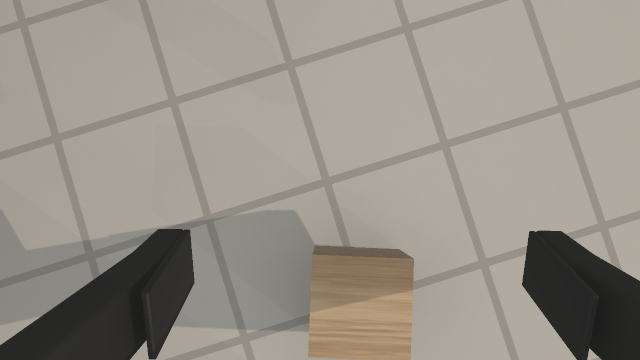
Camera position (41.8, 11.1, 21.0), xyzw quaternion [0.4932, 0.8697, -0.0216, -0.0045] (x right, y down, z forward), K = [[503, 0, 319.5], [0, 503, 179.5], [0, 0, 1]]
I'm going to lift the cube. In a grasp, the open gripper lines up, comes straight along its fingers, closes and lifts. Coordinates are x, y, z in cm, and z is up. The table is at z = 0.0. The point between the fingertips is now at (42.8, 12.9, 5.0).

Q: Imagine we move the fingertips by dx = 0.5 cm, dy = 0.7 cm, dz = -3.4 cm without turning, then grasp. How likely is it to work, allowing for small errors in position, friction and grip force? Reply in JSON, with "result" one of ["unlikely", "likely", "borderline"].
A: {"result": "likely"}

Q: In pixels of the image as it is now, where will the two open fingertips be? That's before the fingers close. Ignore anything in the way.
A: (224, 266) and (498, 267)

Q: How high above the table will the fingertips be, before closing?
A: 1.5 cm
